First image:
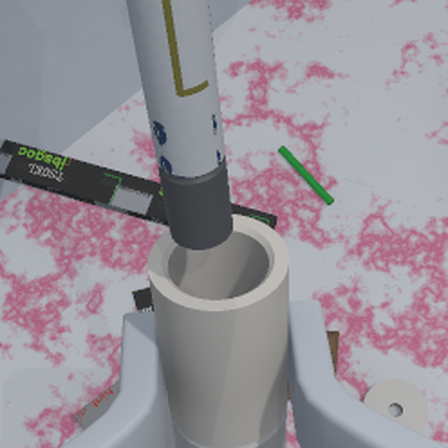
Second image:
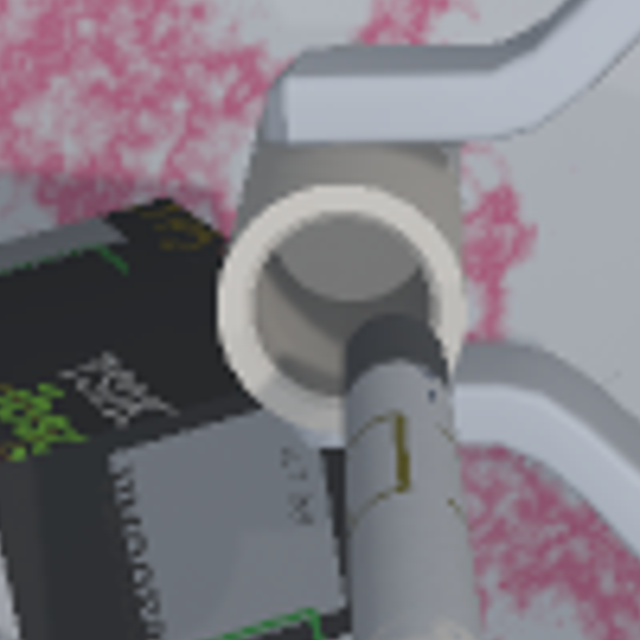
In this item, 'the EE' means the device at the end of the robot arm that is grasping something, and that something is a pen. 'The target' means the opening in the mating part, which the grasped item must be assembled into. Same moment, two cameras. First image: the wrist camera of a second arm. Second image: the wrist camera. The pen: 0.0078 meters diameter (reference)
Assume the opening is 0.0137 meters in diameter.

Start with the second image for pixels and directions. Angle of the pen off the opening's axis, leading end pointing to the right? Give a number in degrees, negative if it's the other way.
-2

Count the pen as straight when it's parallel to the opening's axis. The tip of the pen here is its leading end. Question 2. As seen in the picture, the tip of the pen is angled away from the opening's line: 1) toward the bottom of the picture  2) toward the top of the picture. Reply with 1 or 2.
2

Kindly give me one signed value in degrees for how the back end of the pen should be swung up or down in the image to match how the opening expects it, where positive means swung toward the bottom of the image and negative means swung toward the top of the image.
-2°

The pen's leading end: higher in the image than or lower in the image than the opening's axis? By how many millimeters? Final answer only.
Lower, 1.5 mm

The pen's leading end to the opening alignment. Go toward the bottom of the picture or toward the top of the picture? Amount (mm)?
Up, 1.5 mm

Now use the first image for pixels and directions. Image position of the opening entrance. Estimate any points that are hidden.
[218, 259]

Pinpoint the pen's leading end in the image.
[202, 233]

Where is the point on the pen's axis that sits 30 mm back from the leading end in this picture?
[168, 9]

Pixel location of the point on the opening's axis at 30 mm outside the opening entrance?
[203, 57]

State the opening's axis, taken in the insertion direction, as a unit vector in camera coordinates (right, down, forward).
[0.06, 0.67, 0.74]

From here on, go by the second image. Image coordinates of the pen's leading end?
[393, 361]

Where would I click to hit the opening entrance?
[341, 311]

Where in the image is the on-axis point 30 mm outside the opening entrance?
[330, 427]

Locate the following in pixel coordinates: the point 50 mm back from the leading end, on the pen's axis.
[416, 627]

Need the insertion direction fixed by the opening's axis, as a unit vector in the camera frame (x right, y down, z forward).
[0.01, -0.49, 0.87]

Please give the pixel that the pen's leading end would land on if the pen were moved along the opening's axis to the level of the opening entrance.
[394, 331]

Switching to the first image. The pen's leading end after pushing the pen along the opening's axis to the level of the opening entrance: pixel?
[206, 281]
